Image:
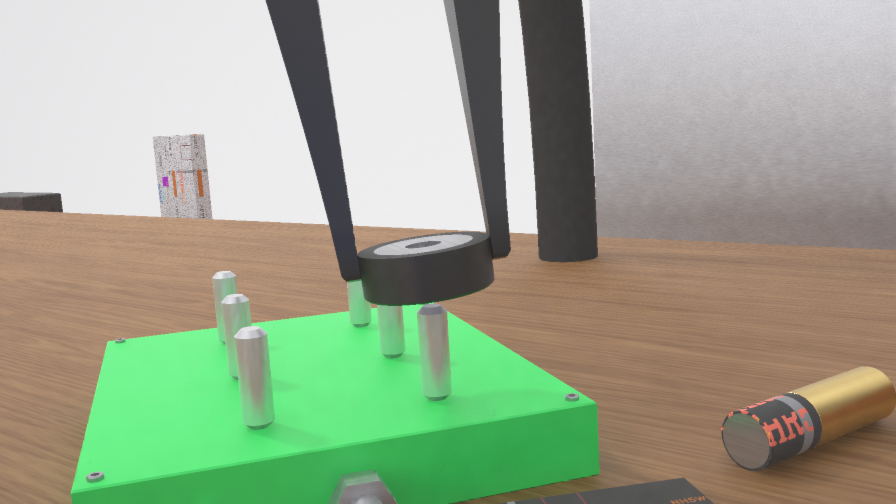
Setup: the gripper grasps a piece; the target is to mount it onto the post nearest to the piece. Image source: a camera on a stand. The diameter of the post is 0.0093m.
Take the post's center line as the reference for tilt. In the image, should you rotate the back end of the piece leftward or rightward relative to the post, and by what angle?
Rightward, 5°

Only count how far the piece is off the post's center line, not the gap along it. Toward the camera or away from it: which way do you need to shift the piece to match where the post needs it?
Toward
